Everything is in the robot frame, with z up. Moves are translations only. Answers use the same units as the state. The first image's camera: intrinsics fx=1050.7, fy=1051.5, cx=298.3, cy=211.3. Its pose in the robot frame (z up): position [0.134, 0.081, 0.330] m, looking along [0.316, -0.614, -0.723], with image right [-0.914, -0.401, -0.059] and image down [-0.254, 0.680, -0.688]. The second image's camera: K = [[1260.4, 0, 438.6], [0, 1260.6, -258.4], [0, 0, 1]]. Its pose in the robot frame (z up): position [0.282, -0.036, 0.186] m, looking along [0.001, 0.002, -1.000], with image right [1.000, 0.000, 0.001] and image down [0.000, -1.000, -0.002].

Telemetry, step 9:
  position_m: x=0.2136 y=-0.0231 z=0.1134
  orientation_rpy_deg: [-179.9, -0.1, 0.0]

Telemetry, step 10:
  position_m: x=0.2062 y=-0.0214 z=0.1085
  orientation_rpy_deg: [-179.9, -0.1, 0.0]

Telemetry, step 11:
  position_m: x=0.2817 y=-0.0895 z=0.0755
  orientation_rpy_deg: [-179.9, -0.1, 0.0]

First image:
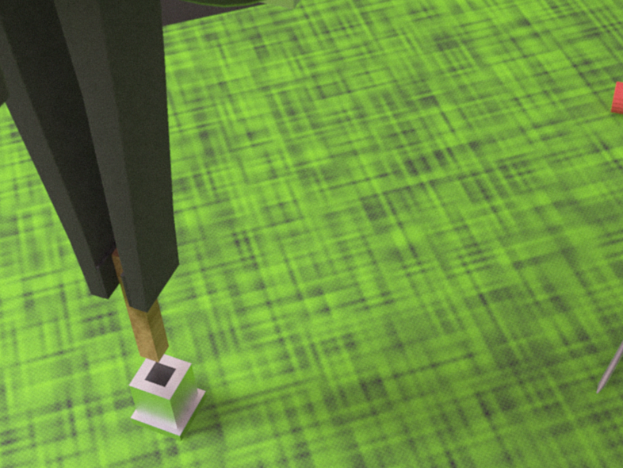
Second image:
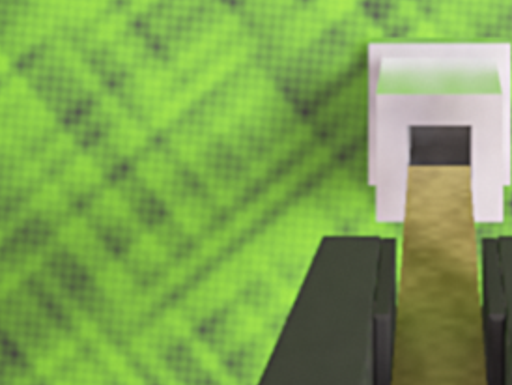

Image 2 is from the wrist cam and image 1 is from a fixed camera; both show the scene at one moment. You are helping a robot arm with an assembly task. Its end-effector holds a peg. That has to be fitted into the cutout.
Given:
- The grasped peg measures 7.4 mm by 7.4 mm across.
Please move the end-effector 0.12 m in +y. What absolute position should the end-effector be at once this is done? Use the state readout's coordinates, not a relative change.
x=0.2817 y=0.0305 z=0.0755
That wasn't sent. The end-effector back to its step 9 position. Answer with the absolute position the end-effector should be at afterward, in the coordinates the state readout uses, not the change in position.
x=0.2136 y=-0.0231 z=0.1134
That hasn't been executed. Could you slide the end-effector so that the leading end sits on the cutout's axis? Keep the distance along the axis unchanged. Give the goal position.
x=0.2818 y=-0.0893 z=0.0755
